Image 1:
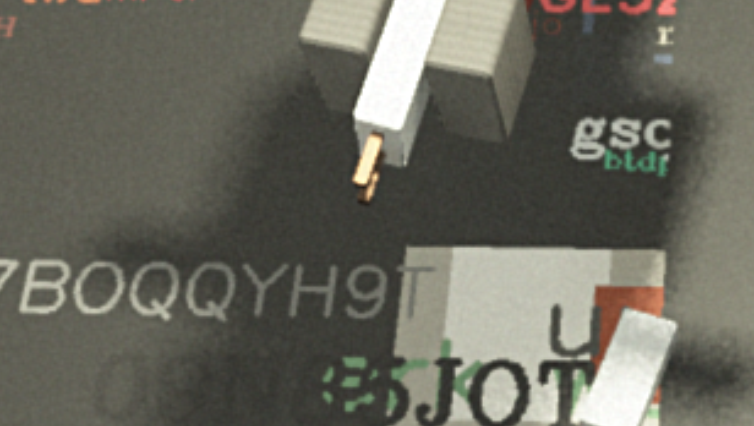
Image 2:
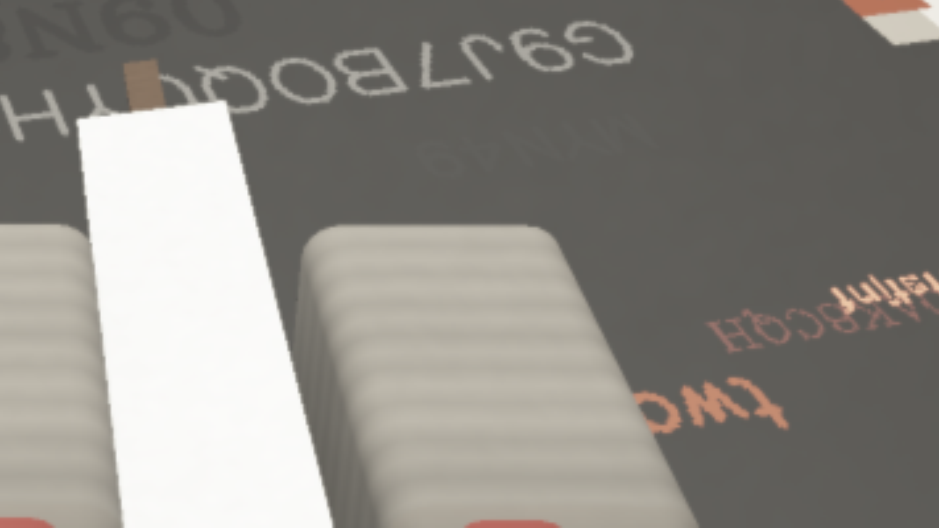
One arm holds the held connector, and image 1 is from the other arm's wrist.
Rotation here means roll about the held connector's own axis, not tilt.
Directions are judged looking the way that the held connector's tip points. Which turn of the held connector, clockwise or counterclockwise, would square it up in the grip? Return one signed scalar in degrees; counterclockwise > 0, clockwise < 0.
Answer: -8
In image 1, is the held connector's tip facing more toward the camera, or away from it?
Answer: Toward
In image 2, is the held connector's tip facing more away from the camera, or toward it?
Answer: Away
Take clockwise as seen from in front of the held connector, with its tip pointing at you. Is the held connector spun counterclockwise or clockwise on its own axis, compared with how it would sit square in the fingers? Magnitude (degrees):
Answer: 8° clockwise
